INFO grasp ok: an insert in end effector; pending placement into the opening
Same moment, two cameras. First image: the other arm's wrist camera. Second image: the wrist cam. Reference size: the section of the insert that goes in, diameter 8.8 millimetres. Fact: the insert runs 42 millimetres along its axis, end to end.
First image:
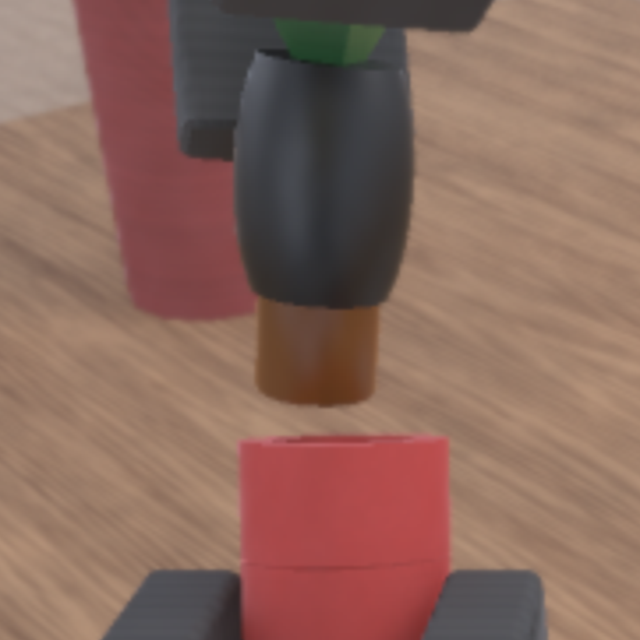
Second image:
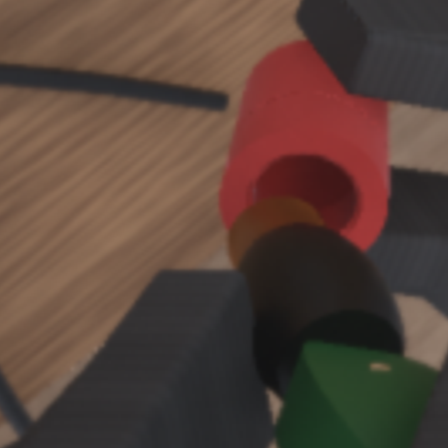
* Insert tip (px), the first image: [316, 390]
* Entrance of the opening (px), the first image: [345, 439]
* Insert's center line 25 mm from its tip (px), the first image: [330, 56]
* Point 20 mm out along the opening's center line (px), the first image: [338, 172]
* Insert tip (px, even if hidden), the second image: [275, 238]
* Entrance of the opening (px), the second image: [304, 202]
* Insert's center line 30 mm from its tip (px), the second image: [359, 398]
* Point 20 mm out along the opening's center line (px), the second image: [291, 311]
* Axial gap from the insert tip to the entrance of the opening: 3.6 mm
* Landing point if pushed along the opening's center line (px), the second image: [278, 220]
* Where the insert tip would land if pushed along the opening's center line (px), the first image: [317, 437]

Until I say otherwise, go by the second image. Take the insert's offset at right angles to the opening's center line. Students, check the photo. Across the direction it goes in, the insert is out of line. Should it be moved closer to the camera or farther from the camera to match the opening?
Closer

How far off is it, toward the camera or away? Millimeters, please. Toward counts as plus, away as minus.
-2.2 mm

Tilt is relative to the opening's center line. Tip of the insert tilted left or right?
Left

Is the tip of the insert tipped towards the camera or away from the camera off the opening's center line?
Away

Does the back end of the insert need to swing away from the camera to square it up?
Yes

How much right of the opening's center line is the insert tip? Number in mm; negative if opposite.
-2.1
